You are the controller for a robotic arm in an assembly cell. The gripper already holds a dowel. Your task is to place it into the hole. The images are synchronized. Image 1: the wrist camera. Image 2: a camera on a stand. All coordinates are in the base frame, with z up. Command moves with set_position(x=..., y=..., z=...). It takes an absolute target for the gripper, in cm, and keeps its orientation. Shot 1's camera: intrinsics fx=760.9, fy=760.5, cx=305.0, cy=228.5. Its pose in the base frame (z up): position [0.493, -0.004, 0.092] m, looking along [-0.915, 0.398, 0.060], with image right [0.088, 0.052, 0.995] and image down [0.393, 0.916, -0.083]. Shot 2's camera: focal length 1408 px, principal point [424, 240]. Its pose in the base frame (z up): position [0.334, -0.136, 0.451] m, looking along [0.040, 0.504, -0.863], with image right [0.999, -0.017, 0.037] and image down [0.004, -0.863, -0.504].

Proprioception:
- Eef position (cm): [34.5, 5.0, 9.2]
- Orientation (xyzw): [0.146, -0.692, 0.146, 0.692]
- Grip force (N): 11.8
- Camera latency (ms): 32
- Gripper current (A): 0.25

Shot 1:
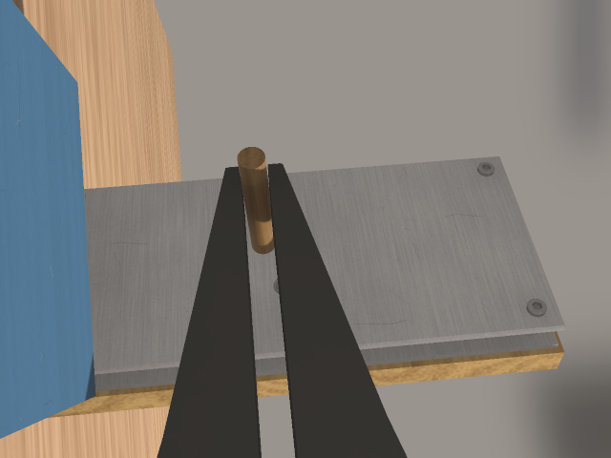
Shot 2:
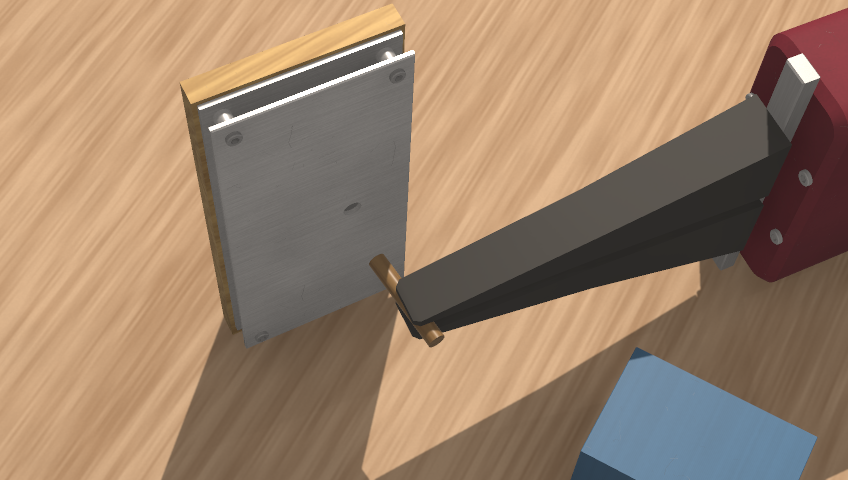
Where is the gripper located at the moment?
[34.5, 5.0, 9.2]
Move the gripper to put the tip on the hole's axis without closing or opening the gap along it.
set_position(x=34.5, y=5.0, z=9.6)
